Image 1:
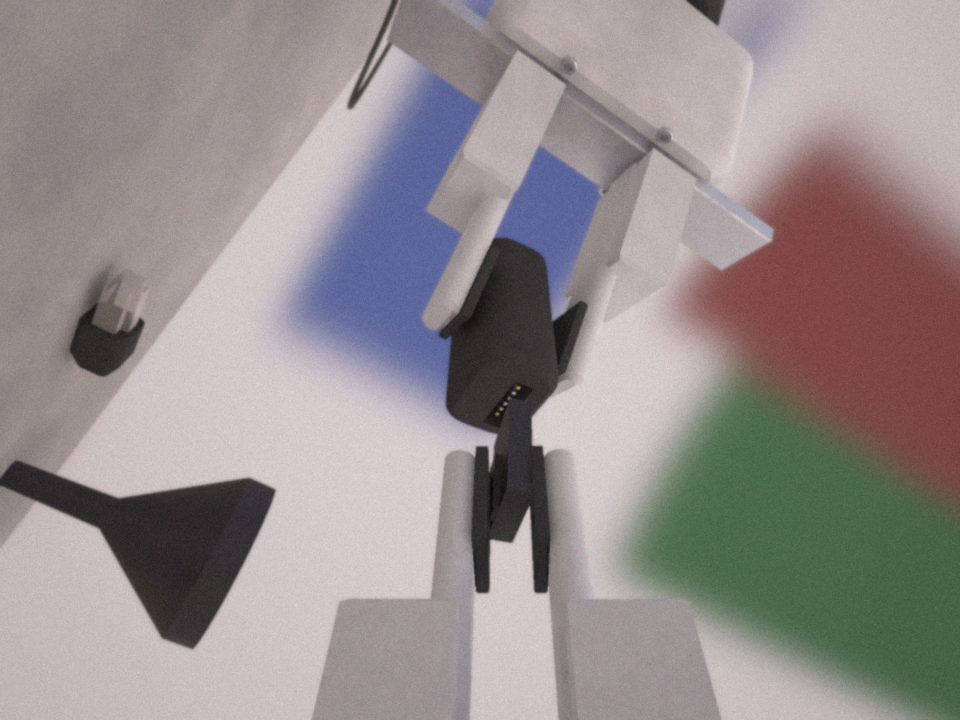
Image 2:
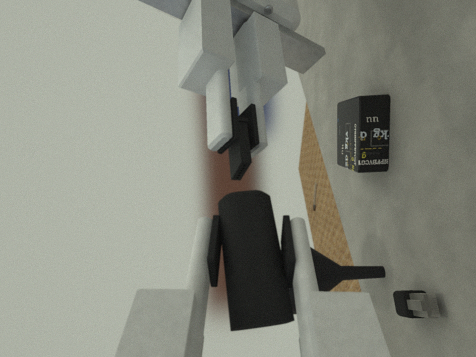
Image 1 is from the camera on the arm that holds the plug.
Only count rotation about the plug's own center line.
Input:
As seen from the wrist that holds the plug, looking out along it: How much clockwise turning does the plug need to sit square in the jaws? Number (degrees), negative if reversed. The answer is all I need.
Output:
-14
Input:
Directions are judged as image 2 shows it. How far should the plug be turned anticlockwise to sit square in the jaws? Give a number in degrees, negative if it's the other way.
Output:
-14
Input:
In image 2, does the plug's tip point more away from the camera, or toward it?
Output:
Toward
